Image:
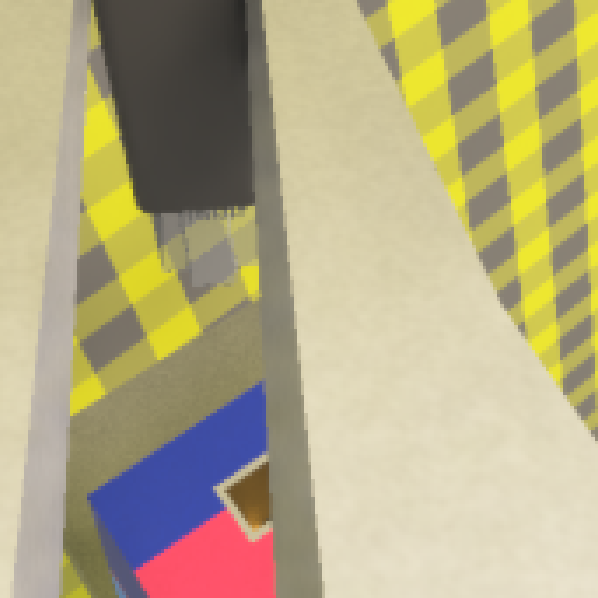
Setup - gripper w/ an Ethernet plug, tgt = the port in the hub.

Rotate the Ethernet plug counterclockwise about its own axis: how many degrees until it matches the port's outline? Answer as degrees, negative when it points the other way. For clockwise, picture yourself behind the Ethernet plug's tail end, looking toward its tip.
31.8

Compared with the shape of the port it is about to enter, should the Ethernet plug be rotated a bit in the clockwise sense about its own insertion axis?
No

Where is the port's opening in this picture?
[275, 485]

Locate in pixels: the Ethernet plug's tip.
[213, 245]

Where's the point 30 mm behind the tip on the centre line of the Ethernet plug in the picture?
[184, 67]

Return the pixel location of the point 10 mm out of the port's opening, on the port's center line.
[269, 449]

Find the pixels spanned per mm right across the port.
7.1

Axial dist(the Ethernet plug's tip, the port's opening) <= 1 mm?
No

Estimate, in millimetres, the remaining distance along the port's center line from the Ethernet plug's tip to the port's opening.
57 mm

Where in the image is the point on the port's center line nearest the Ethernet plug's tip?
[239, 237]

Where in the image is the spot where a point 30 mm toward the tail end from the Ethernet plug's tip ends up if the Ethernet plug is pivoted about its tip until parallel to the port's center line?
[184, 67]

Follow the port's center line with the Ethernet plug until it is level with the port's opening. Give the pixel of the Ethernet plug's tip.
[254, 493]

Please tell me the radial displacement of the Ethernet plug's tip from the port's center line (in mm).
3 mm
